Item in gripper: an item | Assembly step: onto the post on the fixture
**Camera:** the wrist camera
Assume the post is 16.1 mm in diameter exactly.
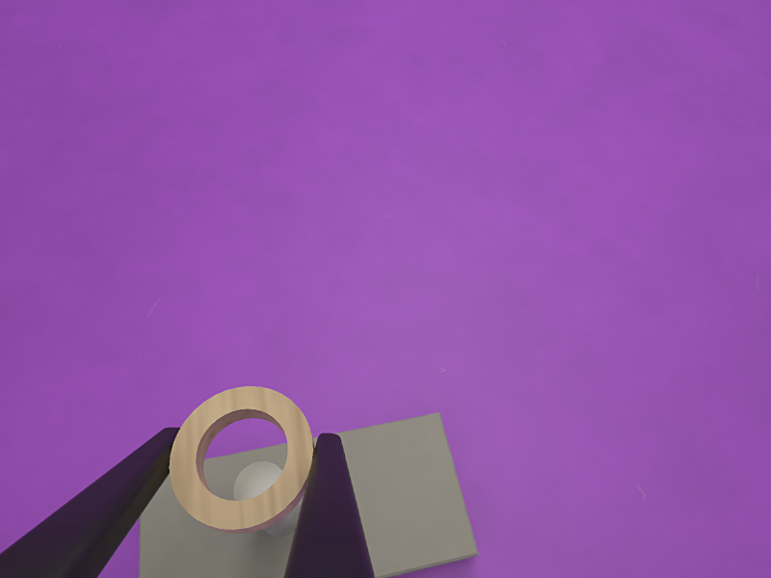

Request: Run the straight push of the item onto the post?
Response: Yes. It's lined up and straight, so slide it straight on.
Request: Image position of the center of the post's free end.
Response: (260, 487)
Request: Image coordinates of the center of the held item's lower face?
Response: (247, 460)
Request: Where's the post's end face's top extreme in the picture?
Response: (263, 461)
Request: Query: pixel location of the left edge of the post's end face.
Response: (233, 487)
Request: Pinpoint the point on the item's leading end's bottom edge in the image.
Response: (237, 533)
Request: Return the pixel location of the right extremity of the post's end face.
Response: (286, 488)
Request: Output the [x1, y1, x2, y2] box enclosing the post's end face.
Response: [233, 461, 286, 515]
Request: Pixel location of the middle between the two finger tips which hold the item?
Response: (252, 441)
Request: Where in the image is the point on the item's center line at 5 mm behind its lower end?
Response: (244, 455)
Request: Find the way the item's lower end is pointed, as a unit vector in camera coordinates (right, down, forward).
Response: [-0.03, 0.53, 0.85]
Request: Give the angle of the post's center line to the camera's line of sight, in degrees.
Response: 15 deg
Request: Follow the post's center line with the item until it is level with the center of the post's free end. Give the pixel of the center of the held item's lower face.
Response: (263, 481)
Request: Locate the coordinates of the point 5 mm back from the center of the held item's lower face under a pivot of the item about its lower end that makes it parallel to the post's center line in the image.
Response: (244, 455)
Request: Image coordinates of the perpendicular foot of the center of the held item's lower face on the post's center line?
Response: (243, 467)
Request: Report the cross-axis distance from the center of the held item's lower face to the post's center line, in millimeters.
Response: 2.1 mm
